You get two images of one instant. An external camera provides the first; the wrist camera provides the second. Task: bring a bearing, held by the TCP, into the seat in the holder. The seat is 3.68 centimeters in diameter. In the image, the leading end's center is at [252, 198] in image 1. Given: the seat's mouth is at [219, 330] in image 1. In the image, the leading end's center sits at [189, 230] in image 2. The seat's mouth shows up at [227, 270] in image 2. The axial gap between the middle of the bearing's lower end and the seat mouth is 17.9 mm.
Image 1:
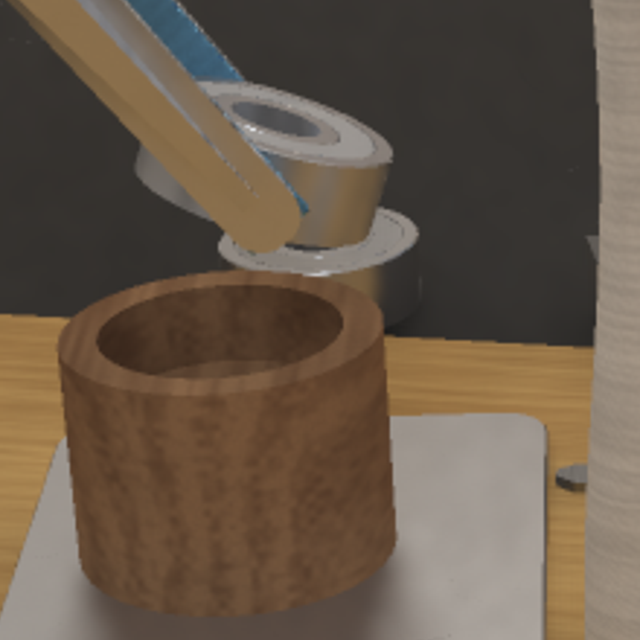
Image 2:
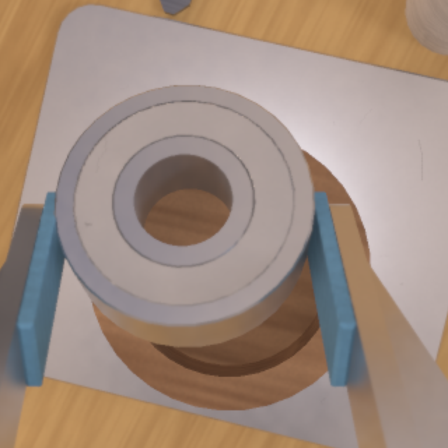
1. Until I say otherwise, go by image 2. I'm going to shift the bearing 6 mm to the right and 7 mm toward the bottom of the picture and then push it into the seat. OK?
Not yet. Swing the bearing's back end 21° toward the bottom of the picture, pivoting on its leading end. Then make that move, and push it straight in.
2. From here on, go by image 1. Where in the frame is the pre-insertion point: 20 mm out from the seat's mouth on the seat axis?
[209, 203]
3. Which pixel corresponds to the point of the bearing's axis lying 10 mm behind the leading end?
[271, 135]
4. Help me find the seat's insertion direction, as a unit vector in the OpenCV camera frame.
[0.09, 0.91, 0.40]
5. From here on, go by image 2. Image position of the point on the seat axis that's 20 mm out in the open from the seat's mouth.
[225, 277]
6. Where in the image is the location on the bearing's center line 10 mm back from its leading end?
[184, 206]
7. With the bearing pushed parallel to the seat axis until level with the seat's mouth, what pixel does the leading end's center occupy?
[195, 229]
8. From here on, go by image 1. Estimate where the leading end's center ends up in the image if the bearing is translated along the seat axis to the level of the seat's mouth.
[261, 311]
